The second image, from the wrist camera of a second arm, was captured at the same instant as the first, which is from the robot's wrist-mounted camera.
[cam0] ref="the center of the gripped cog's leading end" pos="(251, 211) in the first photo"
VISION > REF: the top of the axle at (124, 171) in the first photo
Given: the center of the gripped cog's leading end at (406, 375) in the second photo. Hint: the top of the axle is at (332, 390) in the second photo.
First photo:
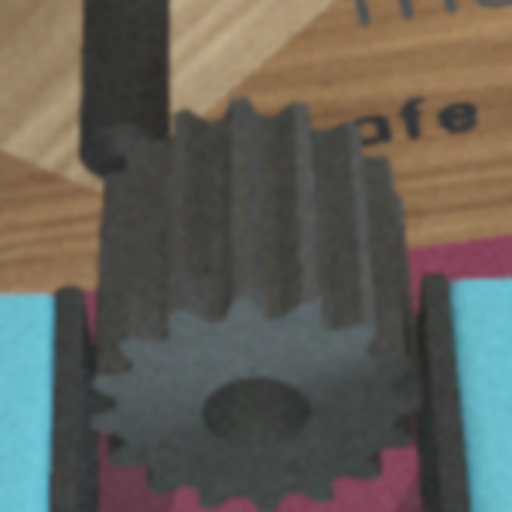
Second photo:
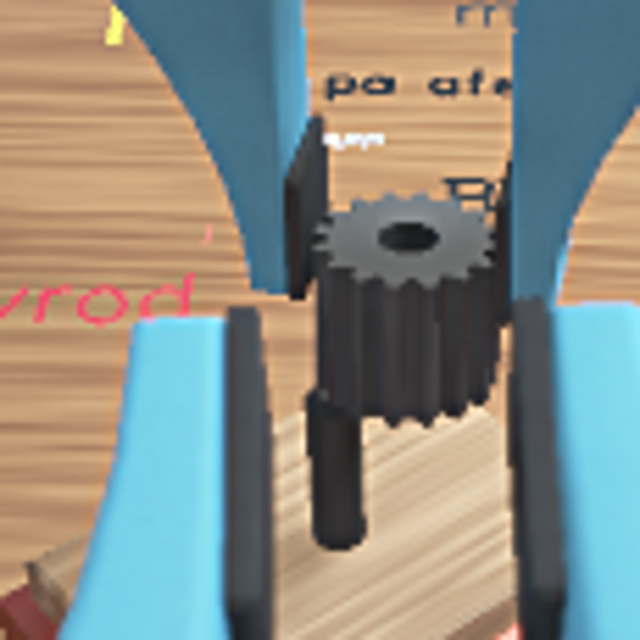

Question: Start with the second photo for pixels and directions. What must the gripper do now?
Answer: Swing the gripped cog's tail end 9° closer to the camera, pivoting on its leading end. Move the gripped cog 9.1 mm left and 2.3 mm farther from the camera. Then push it straight on.
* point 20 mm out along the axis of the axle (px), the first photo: (121, 401)
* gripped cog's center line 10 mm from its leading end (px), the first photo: (253, 311)
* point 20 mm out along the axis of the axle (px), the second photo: (325, 265)
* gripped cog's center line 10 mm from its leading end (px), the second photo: (407, 305)
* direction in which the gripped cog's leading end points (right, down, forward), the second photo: [-0.01, 0.83, 0.55]
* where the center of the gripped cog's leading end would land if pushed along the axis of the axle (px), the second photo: (407, 400)
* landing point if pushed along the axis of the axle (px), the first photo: (250, 167)
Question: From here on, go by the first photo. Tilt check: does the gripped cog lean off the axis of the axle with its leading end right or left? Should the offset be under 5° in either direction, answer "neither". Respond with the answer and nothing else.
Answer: neither
